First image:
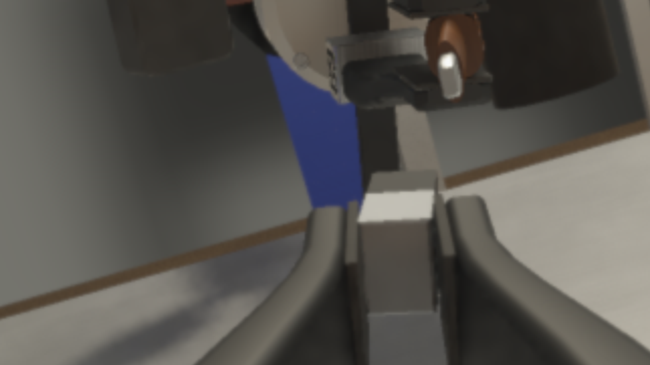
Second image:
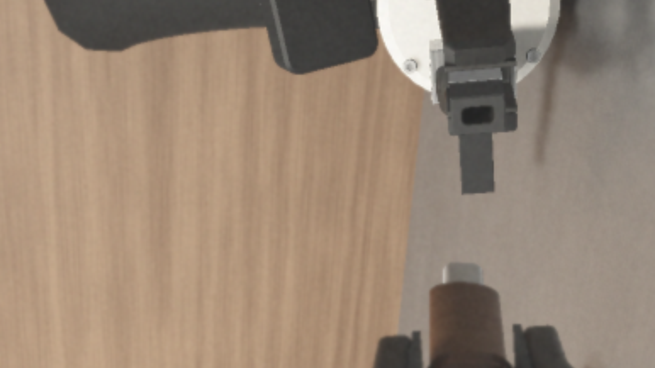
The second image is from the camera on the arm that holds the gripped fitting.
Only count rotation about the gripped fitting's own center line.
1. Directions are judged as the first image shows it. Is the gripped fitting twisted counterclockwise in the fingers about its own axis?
yes
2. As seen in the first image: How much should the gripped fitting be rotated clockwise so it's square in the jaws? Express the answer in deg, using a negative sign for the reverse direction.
9
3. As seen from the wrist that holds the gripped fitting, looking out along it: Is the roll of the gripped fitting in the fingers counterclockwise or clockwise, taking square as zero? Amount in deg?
clockwise, 9 degrees
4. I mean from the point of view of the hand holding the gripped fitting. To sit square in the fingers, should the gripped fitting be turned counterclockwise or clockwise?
counterclockwise
